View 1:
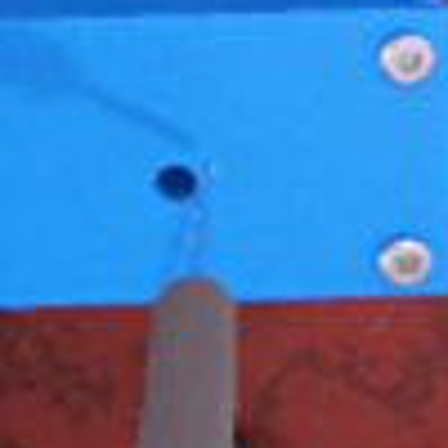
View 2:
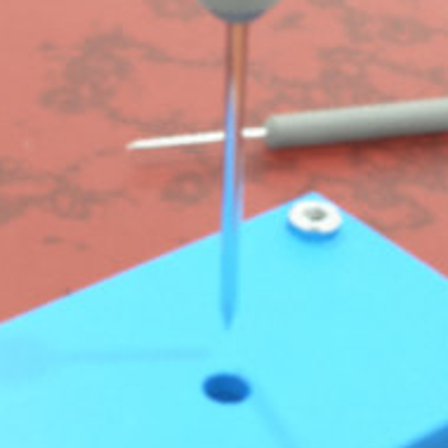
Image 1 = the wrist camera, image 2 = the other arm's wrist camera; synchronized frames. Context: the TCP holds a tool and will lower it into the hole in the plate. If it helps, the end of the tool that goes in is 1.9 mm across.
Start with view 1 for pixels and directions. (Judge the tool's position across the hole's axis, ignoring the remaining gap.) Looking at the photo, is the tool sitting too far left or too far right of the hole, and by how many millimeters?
Too far right, 3.5 mm

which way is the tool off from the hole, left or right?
right

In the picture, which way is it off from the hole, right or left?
right

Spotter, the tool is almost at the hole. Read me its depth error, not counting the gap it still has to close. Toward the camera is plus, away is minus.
+4.6 mm

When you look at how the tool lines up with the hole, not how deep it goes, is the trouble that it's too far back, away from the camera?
No

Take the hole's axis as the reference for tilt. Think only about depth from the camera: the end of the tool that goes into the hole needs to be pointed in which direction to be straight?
Toward the camera

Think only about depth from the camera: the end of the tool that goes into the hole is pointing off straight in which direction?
Away from the camera

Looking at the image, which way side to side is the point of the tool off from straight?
Right

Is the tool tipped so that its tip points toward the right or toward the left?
Its tip points toward the right.

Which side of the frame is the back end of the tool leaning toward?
Left
